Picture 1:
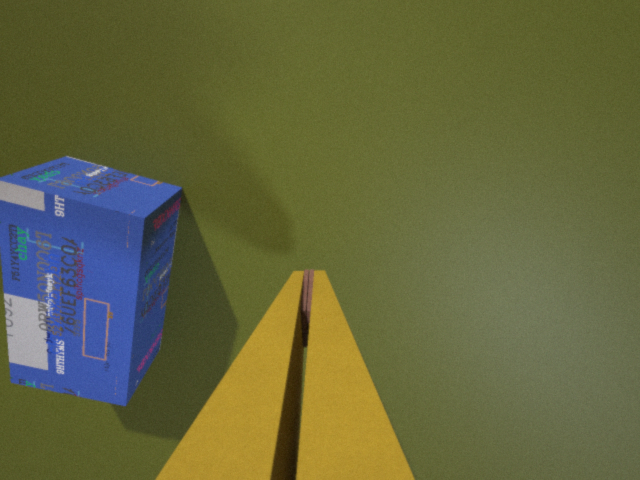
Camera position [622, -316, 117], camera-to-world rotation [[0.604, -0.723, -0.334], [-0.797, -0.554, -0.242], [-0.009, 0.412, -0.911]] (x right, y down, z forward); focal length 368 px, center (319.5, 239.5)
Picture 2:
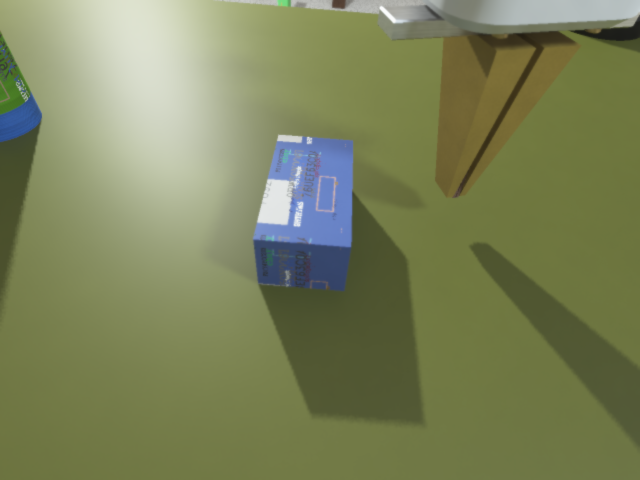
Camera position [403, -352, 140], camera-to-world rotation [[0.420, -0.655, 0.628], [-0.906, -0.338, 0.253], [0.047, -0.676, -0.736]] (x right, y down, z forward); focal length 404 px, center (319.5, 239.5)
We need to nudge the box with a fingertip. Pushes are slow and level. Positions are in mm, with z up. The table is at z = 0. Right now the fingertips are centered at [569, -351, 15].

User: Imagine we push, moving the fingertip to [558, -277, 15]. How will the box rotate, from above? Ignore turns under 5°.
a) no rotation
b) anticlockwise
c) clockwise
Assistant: b

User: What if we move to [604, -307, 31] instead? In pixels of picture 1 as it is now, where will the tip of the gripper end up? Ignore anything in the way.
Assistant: [245, 116]

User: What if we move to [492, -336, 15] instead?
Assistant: [158, 404]

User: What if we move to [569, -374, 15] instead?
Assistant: [364, 321]

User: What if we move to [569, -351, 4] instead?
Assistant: [311, 270]
